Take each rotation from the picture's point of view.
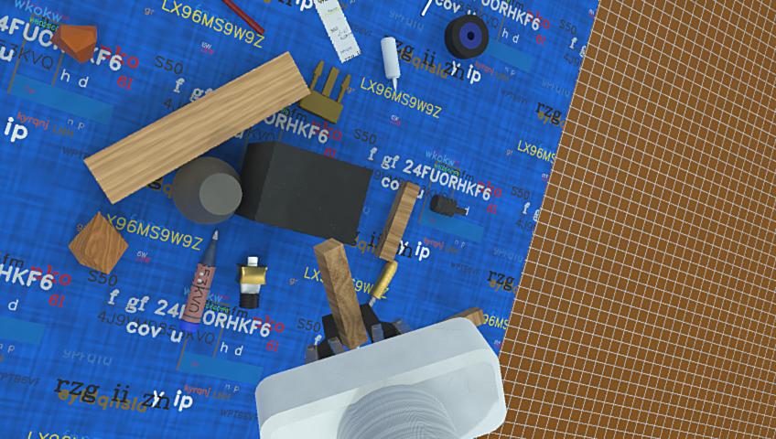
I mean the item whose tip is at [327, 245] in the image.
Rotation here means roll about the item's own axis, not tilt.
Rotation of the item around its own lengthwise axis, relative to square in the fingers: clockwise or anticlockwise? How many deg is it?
anticlockwise, 20°

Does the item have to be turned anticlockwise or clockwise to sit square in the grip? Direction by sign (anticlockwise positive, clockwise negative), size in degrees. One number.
-20
